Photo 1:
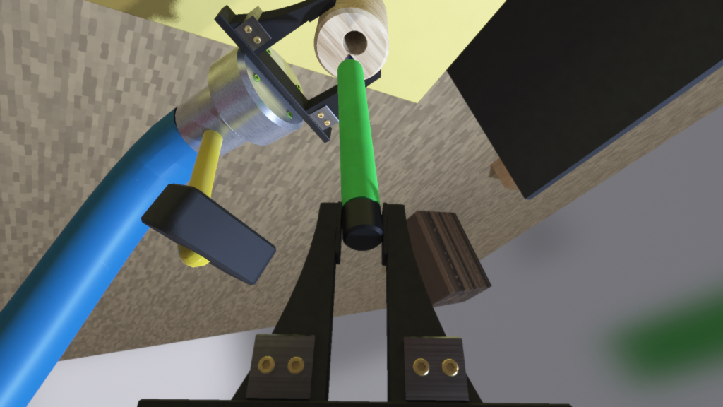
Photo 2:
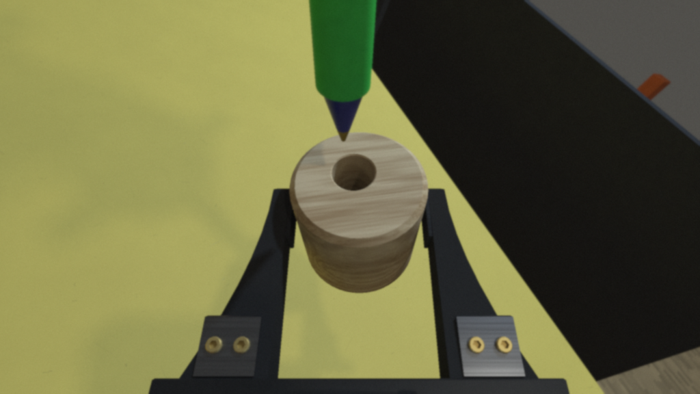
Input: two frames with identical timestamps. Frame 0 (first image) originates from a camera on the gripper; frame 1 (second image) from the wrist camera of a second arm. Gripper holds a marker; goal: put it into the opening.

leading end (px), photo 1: (348,54)
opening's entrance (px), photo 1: (354,43)
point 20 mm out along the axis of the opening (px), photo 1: (353,58)
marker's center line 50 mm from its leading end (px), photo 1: (352,100)
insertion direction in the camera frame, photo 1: [0.00, -0.73, 0.69]
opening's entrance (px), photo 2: (353,171)
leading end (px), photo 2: (343,139)
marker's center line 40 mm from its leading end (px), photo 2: (342,7)
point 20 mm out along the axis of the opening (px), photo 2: (352,132)
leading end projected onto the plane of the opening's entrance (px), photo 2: (345,175)
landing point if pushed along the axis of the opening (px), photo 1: (350,41)
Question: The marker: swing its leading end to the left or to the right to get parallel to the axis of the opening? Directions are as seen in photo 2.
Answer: right
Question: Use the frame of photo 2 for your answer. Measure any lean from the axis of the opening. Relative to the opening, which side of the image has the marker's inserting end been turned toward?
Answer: Left
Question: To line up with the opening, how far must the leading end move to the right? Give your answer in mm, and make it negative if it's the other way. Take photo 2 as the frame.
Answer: 2.8
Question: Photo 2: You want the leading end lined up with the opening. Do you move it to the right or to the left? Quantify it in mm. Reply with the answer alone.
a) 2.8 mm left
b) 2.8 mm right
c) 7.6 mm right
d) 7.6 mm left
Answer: b
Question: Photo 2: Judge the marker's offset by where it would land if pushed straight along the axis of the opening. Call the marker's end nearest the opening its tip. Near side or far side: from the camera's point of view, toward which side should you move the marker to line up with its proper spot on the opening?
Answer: Far side
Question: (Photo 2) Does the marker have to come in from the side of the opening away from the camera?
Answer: No
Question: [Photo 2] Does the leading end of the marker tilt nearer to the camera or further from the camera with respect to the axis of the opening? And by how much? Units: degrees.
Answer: nearer, 4°
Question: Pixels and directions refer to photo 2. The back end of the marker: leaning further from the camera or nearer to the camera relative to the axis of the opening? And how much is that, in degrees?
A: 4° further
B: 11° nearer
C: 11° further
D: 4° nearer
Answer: A
